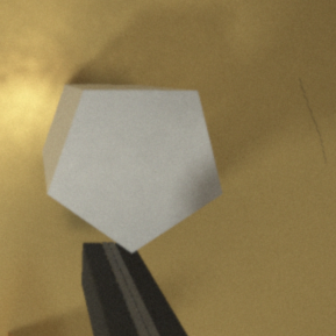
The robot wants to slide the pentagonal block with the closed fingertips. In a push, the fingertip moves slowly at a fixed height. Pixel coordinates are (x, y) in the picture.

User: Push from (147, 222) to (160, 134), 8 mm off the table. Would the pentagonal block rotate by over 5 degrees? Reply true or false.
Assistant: true
